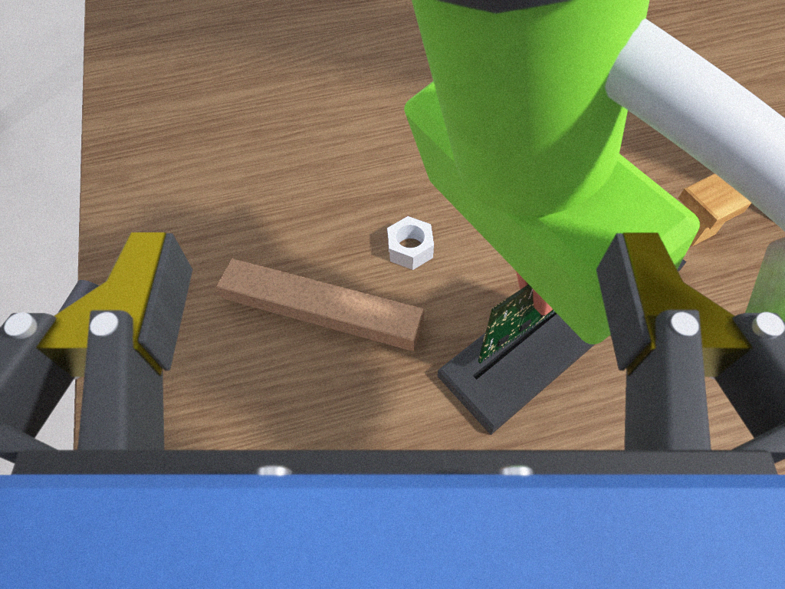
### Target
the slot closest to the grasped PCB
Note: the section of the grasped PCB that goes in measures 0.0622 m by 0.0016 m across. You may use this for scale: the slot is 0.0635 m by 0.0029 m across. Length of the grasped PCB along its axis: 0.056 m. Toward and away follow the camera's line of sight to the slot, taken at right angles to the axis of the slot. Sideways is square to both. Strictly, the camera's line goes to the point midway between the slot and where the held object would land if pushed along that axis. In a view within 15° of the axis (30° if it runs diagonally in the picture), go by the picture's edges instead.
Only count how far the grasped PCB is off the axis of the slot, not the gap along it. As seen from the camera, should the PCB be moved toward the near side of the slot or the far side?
near
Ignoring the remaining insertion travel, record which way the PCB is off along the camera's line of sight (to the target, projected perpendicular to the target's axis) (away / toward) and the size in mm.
Away, 3.0 mm
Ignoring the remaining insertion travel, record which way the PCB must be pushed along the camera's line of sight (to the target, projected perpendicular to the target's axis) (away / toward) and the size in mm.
Toward, 3.0 mm
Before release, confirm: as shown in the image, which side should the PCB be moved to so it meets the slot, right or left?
Left
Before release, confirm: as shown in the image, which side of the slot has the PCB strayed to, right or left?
Right
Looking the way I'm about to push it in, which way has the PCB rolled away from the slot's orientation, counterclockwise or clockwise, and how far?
Clockwise, 4°.
